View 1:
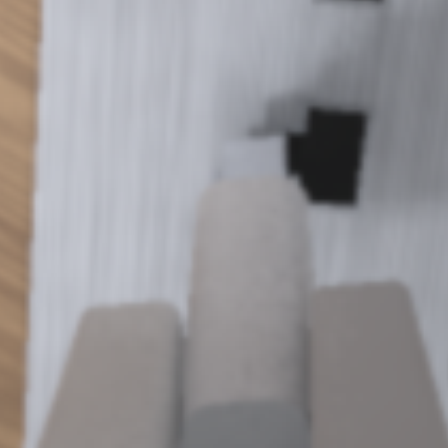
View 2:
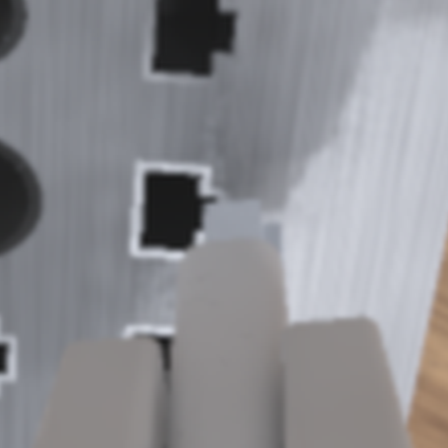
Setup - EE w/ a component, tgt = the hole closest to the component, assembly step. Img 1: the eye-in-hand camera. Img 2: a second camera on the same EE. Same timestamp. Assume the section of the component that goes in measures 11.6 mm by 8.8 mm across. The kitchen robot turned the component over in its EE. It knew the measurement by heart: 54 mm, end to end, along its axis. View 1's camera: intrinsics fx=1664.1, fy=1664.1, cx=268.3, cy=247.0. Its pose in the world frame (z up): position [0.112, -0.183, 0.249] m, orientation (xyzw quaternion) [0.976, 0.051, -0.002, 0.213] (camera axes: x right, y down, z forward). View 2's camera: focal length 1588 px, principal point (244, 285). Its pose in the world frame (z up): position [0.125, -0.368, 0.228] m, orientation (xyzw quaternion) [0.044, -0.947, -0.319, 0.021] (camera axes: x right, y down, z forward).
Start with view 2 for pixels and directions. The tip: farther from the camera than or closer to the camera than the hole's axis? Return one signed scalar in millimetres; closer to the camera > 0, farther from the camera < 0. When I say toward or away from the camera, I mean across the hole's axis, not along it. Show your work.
View 2: tip at (238, 242), hole at (170, 211)
View 1: tip at (259, 182), hole at (332, 157)
Let g be the gap along the axis, d the offset away from view 2's camera, and s the offset to the right in view 2
s ≈ 8.4 mm
In view 2 it looks 3.4 mm out along the axis: 0.57 g + 0.82 d - 0.03 s = 3.4
In view 1 it looks 2.6 mm out along the axis: 0.37 g - 0.93 d - 0.06 s = 2.6
Solving: g = 7.1 mm, d = -0.5 mm
=> 0.5

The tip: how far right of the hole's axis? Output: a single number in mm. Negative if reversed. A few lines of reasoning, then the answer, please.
Tip at (238, 242), hole at (170, 211)
Gap along the axis ≈ 7.2 mm
Pushed straight in, it lands at (237, 209)
Its miss has a component of 67.3 px right
Scale that way ≈ 8.01 px/mm
Offset = 67.3 / 8.01 = 8.4 mm
=> 8.4

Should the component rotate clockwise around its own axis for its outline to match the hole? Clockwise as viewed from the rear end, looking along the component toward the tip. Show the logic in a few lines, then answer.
Across its tip, its midline runs from (202, 246) to (274, 239)
Matched to the hole, that would run from (201, 239) to (274, 246)
So it's rolled about 12° counterclockwise
=> yes

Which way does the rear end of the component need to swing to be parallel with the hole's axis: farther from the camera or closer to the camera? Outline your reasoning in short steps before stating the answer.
If it were straight, the component would be seen about 36° from end-on
It's seen about 29° from end-on
Its rear end leans 36 - 29 = 7° closer to the camera, so its tip points farther from the camera
=> farther
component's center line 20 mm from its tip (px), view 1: (257, 274)
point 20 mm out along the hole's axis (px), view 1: (334, 225)
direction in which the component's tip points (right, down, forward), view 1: [0.01, -0.51, 0.86]
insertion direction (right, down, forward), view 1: [0.03, -0.42, 0.91]
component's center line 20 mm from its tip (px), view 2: (236, 331)
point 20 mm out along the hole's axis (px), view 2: (165, 310)
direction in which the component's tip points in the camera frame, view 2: [0.01, -0.51, 0.86]
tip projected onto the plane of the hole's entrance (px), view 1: (261, 159)

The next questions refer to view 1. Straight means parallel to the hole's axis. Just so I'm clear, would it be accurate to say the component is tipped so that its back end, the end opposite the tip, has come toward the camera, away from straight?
No
